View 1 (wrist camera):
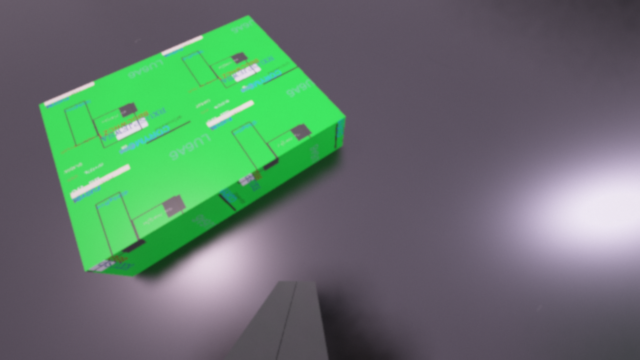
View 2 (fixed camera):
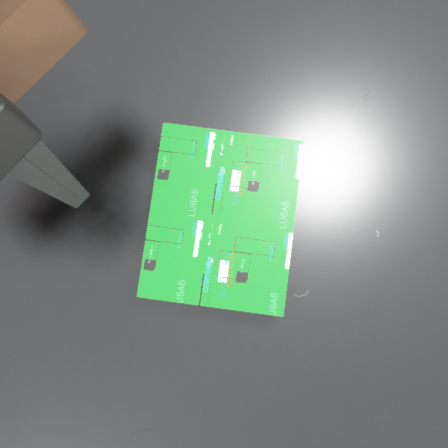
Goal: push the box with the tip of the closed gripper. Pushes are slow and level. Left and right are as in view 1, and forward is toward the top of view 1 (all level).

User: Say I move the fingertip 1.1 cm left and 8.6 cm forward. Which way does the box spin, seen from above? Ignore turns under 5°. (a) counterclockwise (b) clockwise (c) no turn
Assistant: a

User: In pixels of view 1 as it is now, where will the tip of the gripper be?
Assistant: (282, 98)

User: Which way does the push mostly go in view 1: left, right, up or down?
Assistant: up
